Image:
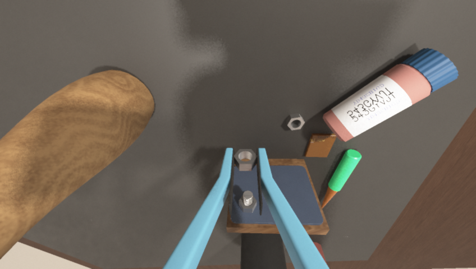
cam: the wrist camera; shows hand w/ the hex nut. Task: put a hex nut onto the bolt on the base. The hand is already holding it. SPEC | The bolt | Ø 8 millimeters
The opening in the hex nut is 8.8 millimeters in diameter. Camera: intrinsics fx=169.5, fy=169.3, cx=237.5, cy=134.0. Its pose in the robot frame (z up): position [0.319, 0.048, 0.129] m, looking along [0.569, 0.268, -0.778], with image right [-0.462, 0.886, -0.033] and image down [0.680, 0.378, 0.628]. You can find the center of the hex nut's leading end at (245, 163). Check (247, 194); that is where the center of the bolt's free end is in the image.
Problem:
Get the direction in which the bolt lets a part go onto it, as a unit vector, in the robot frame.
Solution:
[0.87, 0.49, 0.00]

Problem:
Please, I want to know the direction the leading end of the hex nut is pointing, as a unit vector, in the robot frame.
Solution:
[0.87, 0.49, 0.00]

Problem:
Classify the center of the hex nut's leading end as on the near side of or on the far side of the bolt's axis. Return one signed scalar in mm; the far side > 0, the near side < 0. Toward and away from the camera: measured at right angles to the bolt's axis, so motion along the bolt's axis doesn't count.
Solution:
0

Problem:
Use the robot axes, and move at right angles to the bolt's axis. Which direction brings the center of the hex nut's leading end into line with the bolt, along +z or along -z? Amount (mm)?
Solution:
0 mm
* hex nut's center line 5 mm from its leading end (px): (245, 158)
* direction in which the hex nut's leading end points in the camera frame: [0.03, 0.78, 0.63]
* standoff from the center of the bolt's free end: 36 mm
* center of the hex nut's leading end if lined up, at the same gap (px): (248, 163)
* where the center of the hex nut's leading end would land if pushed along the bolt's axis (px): (245, 194)
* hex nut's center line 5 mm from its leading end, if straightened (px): (245, 158)
